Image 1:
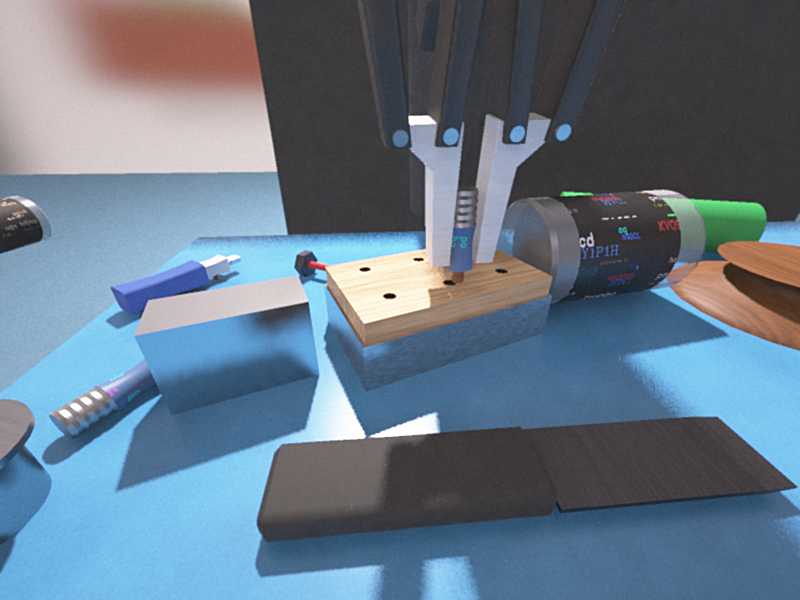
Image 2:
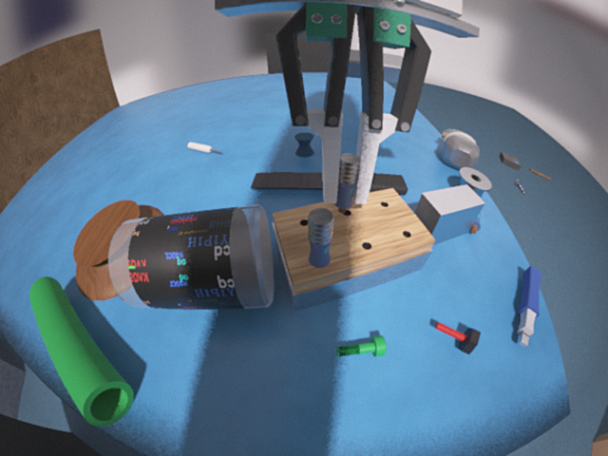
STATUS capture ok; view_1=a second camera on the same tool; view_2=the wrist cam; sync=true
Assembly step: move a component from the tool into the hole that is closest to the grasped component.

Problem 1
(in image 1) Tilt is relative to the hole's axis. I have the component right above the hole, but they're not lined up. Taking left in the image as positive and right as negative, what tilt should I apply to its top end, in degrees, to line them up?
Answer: -2°
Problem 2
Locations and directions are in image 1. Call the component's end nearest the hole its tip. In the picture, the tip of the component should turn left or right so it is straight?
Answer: left
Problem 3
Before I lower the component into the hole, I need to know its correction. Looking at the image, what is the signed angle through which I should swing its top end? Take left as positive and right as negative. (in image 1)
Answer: -2°
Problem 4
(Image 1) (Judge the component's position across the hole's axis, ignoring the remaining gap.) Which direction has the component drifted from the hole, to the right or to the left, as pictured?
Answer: It has drifted to the right.
